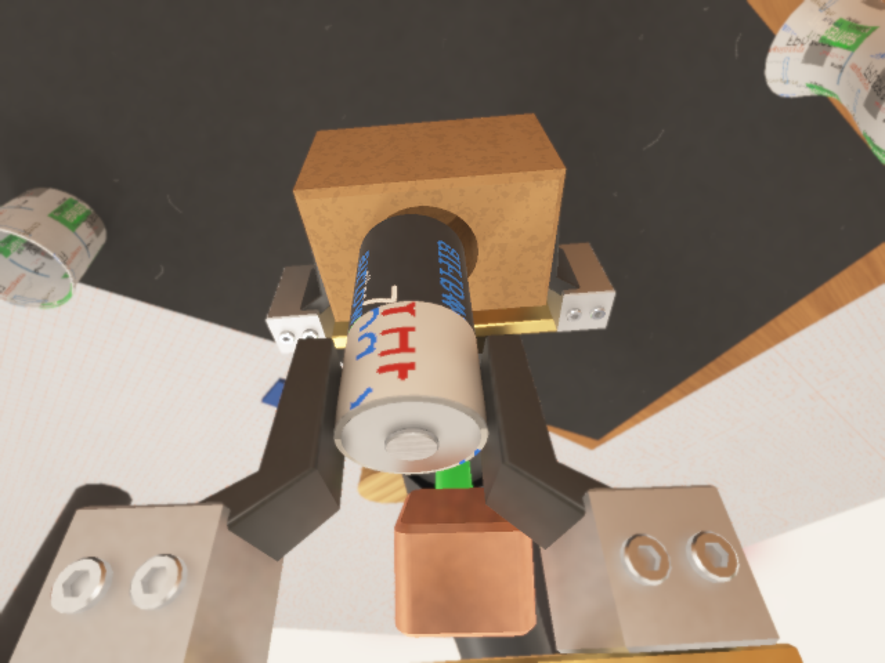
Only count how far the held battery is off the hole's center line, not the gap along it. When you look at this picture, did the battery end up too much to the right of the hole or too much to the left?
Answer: left
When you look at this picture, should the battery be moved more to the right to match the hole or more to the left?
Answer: right
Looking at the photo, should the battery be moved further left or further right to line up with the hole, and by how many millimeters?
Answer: Further right, 3 mm
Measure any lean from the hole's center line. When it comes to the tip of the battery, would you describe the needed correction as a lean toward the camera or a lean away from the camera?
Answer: Away
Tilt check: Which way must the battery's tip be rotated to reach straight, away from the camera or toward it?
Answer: The tip must be rotated 2° away from the camera.
